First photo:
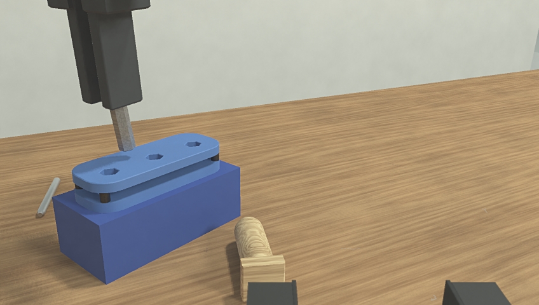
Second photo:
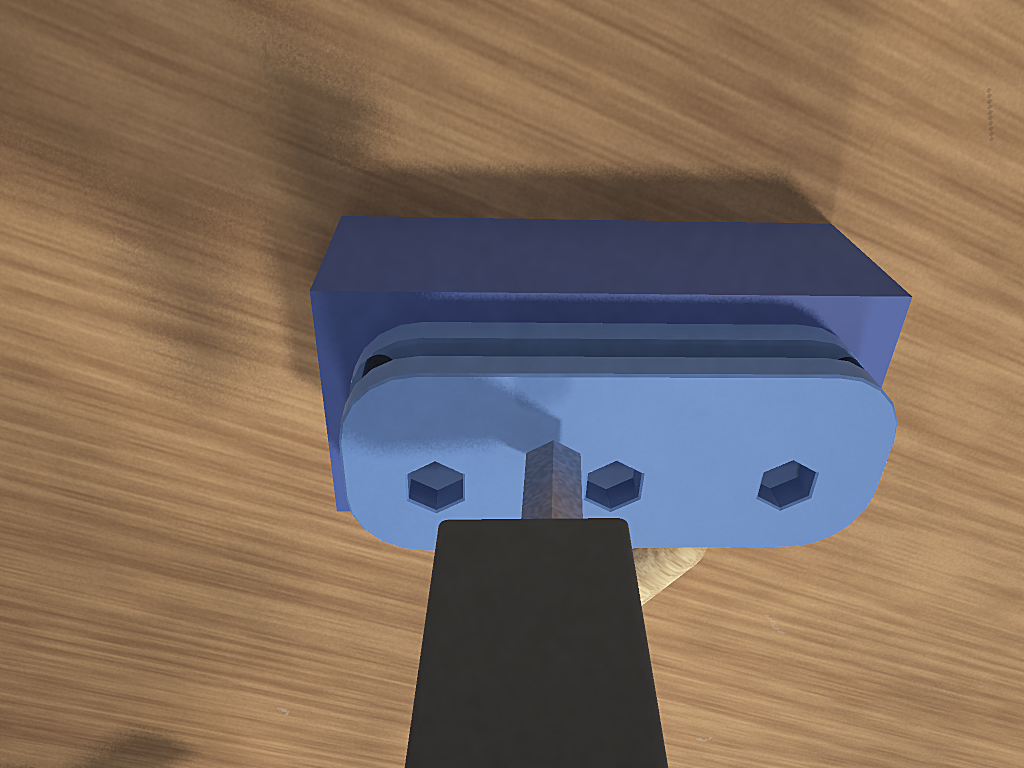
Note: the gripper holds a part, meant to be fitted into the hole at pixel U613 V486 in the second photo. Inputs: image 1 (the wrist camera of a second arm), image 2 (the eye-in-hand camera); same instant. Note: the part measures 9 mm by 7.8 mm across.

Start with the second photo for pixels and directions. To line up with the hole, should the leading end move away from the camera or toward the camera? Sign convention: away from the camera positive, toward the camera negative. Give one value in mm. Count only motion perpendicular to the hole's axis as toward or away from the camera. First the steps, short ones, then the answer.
The second photo: leading end at (553,464), hole at (613,486)
The first photo: leading end at (127,148), hole at (154,156)
Let g be the gap along the axis, d the offset away from the second photo's camera, and s the offset to the right in the second photo
s ≈ -8.3 mm
In the second photo it looks -5.0 mm out along the axis: 0.66 g + 0.75 d + 0.04 s = -5.0
In the first photo it looks 5.2 mm out along the axis: 0.93 g - 0.24 d + 0.27 s = 5.2
Solving: g = 5.2 mm, d = -10.8 mm
Answer: 10.8
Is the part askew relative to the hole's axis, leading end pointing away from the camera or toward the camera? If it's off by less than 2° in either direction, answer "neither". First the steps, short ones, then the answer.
If it were straight, the part would be seen about 39° from end-on
It's seen about 34° from end-on
Its tail end leans 39 - 34 = 5° toward the camera, so its leading end points away from the camera
Answer: away
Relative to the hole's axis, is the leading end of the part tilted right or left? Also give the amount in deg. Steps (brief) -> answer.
Leading end at (553,464)
10 mm back along its center line: (552,506)
If it were straight, that would be at (559,510)
The difference has a component of 6.3 px left
At about 7.43 px/mm, that's 6.3 / 7.43 = 0.8 mm
Its tail end leans asin(0.8 / 10) = 5° that way, so its leading end points right
Answer: right, 5°
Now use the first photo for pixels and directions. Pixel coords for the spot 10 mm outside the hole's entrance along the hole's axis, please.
(152,139)
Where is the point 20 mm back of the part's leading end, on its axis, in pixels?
(119,114)
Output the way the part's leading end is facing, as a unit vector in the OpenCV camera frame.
[0.10, 0.91, 0.39]
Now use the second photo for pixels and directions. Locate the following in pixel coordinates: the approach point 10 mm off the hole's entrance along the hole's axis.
(624,530)
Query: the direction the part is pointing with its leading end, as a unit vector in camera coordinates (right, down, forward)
[0.05, -0.48, 0.88]
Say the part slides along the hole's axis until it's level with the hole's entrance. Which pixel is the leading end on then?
(550,442)
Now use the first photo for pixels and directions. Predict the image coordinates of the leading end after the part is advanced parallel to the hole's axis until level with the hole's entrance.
(128,157)
